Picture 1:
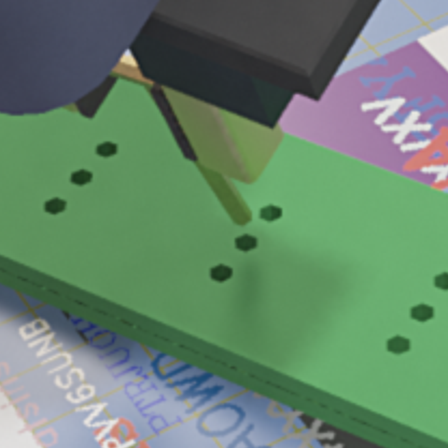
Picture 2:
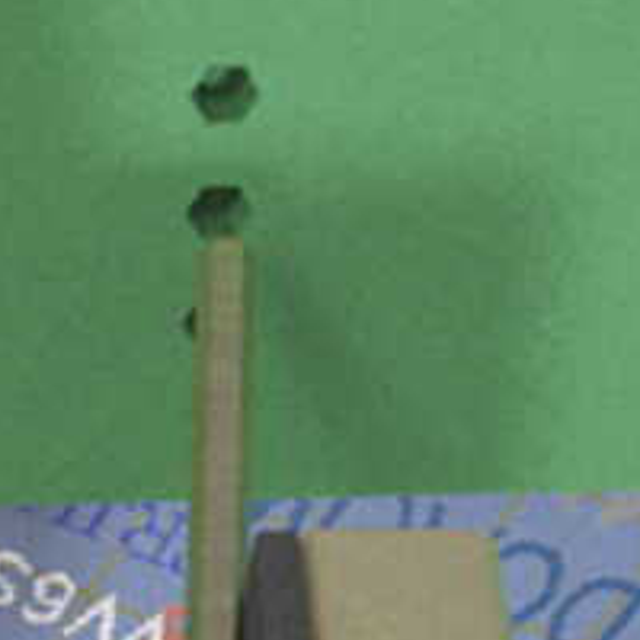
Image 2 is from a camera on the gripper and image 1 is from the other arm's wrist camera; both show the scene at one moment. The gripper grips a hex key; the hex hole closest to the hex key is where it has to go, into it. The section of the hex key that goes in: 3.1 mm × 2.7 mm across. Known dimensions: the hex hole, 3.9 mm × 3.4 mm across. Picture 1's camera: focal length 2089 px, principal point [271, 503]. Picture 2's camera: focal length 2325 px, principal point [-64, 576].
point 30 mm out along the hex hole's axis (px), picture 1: [231, 88]
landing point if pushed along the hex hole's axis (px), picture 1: [245, 242]
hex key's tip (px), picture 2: [226, 253]
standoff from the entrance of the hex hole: 5.0 mm
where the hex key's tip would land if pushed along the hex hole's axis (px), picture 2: [217, 210]
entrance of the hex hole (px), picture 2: [219, 212]
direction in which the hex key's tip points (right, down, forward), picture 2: [0.09, -0.82, 0.57]
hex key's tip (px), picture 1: [243, 218]
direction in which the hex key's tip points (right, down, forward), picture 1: [0.31, 0.38, 0.87]
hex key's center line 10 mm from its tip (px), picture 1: [220, 183]

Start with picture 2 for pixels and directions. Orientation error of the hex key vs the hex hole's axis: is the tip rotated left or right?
right

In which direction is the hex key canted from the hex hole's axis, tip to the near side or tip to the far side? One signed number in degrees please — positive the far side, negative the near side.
-17
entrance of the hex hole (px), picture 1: [245, 242]
